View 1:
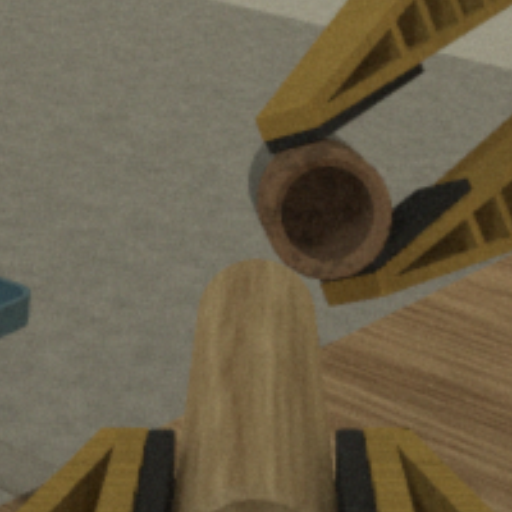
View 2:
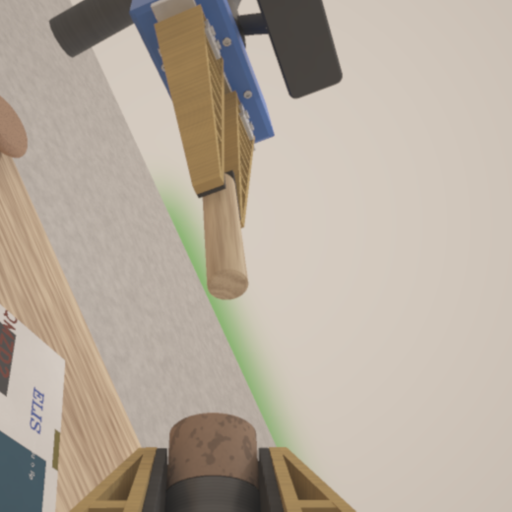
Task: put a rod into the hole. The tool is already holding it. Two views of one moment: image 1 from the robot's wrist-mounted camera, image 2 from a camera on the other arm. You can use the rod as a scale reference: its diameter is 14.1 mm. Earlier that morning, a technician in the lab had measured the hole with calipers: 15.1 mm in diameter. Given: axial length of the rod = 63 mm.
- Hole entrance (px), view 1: (328, 214)
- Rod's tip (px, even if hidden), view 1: (256, 315)
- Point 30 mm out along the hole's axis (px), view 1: (355, 251)
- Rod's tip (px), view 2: (227, 286)
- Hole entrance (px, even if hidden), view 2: (212, 434)
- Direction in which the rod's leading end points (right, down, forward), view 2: [0.05, 0.59, -0.80]
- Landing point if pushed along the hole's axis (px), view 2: (232, 463)
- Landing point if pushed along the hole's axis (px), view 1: (226, 224)
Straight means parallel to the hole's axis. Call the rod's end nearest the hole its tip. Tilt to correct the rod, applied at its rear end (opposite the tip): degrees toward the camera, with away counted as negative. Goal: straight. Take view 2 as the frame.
6°
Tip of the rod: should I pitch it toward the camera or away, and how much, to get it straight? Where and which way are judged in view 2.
Away, 6°
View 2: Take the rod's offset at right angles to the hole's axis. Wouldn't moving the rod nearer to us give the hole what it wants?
Yes
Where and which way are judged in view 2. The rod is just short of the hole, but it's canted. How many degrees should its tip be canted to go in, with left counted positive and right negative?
+3°
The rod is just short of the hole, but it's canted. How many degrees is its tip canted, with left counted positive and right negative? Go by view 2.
-3°
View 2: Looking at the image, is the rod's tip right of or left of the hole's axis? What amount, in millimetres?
Right, 4.7 mm
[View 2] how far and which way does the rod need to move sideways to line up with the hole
4.7 mm left
